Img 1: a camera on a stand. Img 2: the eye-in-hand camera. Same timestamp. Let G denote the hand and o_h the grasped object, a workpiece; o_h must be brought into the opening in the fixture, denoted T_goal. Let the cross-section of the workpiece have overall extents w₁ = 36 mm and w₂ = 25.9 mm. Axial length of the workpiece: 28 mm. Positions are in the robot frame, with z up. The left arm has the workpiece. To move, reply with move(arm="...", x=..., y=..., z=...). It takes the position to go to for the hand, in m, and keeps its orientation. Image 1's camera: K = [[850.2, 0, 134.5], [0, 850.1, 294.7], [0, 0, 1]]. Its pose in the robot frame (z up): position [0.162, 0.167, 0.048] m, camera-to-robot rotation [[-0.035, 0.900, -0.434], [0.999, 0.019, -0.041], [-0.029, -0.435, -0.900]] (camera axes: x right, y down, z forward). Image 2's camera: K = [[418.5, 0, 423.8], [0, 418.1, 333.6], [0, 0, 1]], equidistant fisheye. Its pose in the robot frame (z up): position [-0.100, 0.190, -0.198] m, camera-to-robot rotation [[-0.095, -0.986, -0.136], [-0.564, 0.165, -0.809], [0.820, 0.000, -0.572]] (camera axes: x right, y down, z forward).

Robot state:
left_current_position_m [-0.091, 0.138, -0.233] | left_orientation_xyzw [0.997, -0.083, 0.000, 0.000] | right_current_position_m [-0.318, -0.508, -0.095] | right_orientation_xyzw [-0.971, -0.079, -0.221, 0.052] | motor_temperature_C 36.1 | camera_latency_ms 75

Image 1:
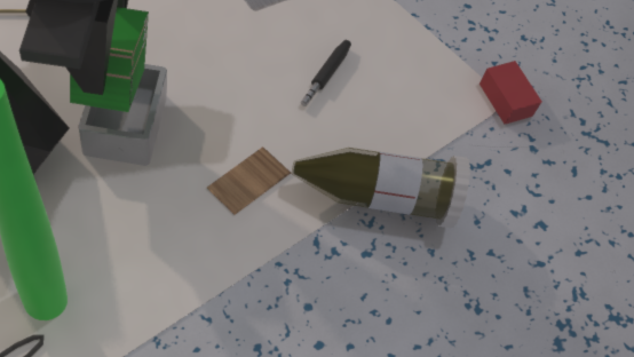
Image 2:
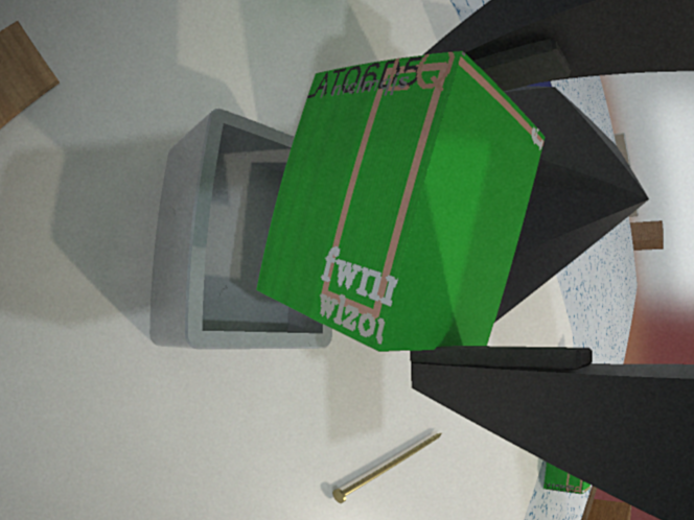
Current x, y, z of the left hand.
[-0.091, 0.138, -0.233]
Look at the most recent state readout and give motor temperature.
36.1 C
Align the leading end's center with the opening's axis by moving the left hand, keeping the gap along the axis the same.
move(arm="left", x=-0.095, y=0.144, z=-0.233)
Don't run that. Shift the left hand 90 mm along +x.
move(arm="left", x=-0.001, y=0.138, z=-0.233)
